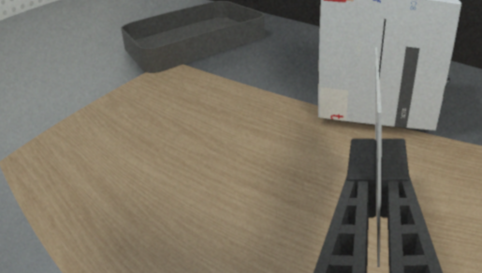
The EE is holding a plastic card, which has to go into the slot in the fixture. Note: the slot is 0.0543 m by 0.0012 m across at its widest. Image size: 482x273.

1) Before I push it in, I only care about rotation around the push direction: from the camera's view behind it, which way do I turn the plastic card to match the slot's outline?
Clockwise
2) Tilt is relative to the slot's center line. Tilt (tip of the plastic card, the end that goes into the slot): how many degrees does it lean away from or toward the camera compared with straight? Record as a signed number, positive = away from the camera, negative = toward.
11°
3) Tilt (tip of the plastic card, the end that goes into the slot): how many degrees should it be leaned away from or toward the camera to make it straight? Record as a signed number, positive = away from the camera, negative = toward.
-11°
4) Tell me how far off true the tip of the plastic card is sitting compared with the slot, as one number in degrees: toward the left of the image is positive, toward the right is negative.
3°
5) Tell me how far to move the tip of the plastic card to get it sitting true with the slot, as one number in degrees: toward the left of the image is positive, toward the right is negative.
-3°
